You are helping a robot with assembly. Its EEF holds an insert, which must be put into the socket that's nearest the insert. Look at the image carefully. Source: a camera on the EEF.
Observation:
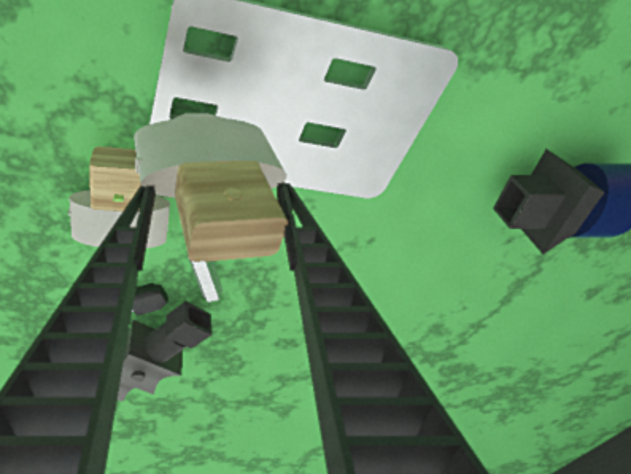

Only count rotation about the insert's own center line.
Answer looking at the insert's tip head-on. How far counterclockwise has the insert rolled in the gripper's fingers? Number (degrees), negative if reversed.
8

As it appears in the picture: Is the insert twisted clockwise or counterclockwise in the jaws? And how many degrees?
8 deg clockwise

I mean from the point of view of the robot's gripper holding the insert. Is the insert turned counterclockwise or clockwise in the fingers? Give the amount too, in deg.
8 deg clockwise

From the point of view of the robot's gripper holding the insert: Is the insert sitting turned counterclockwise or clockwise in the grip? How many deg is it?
8 deg clockwise
